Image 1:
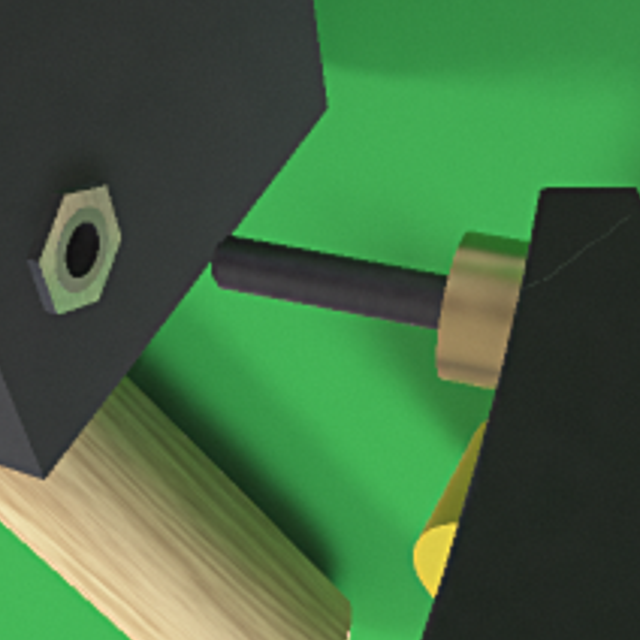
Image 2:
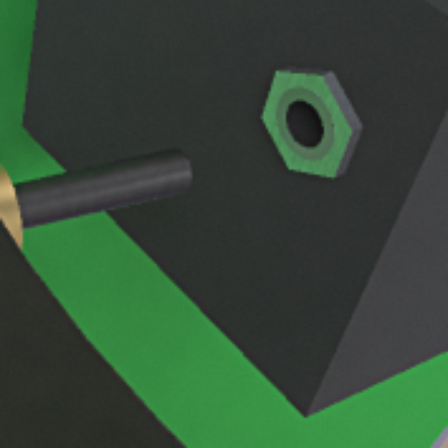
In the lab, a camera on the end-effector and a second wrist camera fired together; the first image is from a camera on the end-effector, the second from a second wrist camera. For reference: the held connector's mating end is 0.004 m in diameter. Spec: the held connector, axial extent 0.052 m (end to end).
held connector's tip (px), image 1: [218, 260]
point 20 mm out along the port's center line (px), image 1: [316, 311]

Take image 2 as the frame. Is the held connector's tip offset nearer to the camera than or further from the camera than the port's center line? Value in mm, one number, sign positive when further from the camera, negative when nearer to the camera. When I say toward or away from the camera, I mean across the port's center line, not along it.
1.8
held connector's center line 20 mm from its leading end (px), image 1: [483, 310]
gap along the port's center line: 11.4 mm

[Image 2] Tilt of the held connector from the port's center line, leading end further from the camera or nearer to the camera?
nearer
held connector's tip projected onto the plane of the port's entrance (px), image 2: [290, 126]
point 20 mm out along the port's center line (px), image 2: [113, 201]

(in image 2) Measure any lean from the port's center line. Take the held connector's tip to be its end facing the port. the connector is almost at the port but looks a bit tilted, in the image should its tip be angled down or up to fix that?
its tip should be angled up.

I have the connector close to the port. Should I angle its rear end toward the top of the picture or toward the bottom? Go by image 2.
Bottom
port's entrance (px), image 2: [304, 124]
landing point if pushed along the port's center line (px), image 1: [87, 226]
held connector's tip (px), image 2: [184, 169]
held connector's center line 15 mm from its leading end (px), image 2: [26, 205]
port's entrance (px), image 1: [82, 249]
